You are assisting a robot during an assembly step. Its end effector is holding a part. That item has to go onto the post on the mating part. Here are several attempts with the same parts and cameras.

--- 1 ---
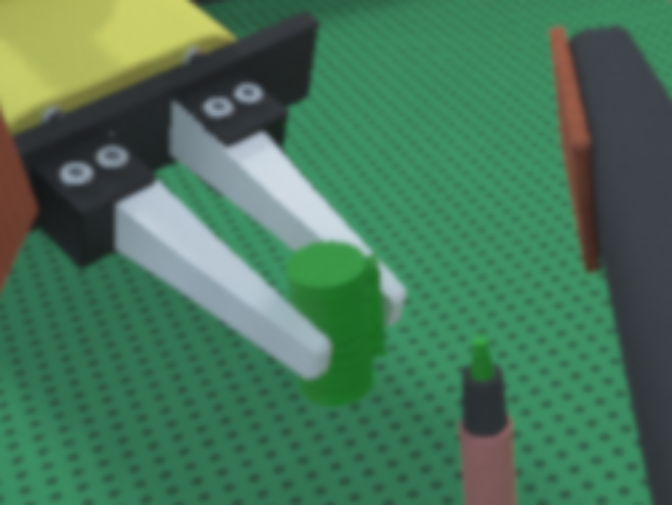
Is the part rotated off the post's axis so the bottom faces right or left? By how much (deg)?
left, 1.5°

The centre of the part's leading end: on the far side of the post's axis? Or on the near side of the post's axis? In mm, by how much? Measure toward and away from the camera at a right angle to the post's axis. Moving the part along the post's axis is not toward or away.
near side, 12.9 mm

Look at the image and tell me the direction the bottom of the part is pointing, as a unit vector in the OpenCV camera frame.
[0.01, 0.88, 0.47]

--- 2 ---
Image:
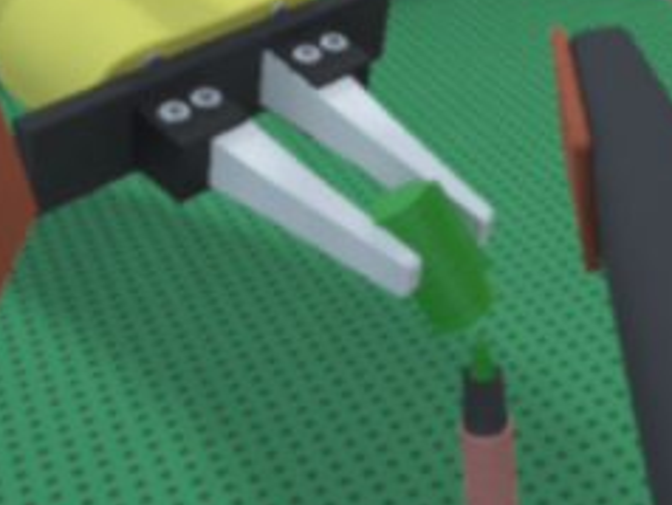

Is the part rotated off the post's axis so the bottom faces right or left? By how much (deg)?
right, 26.3°

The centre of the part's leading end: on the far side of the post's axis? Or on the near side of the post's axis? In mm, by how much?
near side, 0.7 mm

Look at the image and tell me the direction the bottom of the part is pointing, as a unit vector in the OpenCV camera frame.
[0.49, 0.83, 0.28]

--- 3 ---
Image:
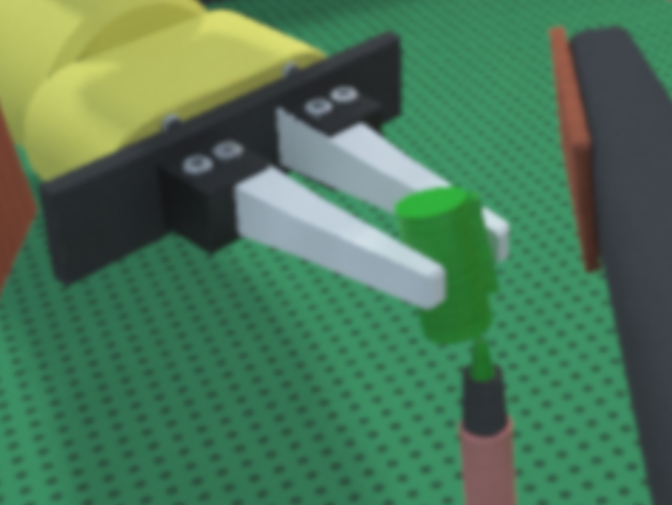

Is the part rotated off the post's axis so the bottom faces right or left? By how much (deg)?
right, 7.7°

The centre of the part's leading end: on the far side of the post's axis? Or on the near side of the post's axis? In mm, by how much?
near side, 1.1 mm

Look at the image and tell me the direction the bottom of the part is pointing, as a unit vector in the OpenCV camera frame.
[0.18, 0.93, 0.31]

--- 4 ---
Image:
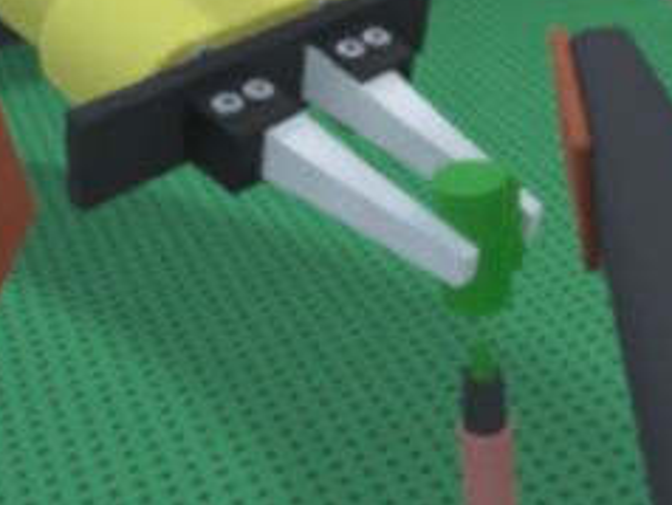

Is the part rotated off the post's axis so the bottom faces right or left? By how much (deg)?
0.0°

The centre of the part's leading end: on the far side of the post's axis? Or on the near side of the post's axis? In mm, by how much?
0.0 mm

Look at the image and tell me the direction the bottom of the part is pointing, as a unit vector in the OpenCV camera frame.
[0.04, 0.90, 0.43]

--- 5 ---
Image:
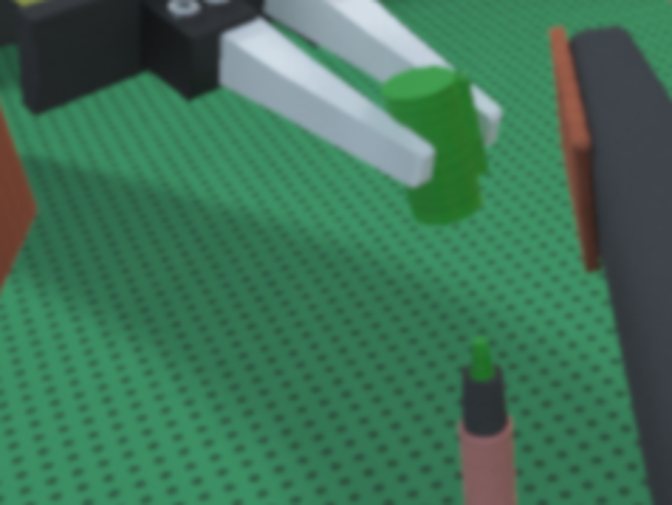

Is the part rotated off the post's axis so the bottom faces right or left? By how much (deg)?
right, 7.7°

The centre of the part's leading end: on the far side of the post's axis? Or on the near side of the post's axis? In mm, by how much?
far side, 6.1 mm

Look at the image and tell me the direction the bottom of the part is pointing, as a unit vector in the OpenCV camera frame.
[0.17, 0.90, 0.41]

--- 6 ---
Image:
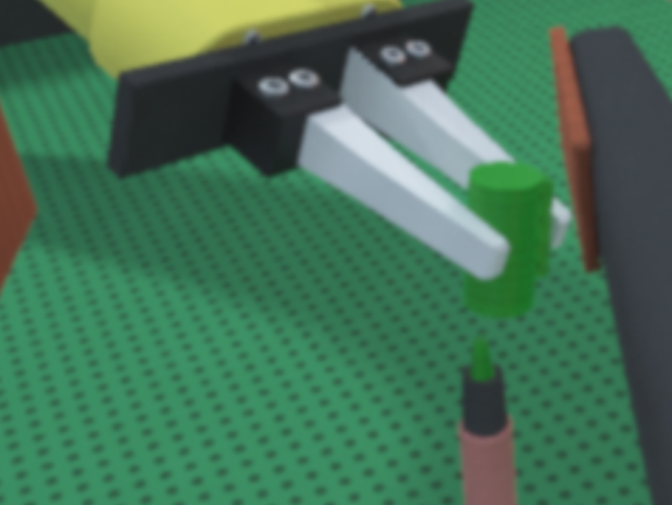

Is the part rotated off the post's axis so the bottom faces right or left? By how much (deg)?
left, 5.7°

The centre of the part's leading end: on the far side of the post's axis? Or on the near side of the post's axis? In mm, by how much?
far side, 1.7 mm

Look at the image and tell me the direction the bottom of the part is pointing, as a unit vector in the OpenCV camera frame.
[-0.05, 0.94, 0.32]

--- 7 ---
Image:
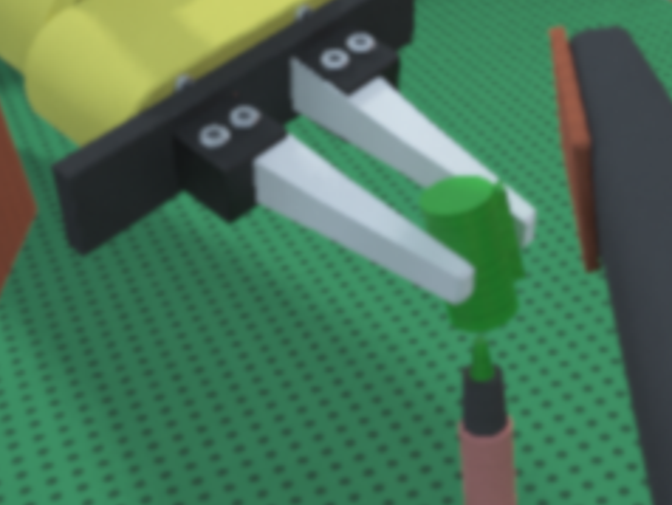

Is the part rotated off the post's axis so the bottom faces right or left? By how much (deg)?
right, 8.2°

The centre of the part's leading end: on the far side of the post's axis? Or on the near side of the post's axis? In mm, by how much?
near side, 0.7 mm

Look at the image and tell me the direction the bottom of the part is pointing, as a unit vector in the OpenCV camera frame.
[0.18, 0.89, 0.43]

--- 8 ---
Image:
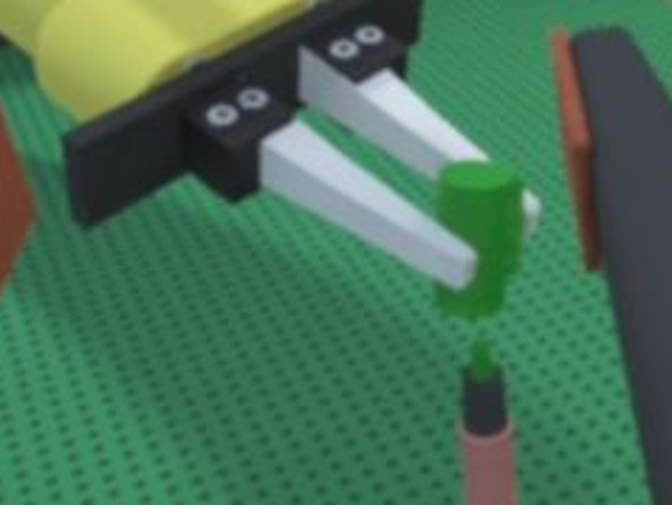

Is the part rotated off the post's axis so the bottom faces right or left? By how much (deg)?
left, 5.7°

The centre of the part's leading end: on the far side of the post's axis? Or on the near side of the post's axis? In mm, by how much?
far side, 0.3 mm

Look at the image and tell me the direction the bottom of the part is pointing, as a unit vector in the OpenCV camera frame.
[-0.05, 0.94, 0.33]
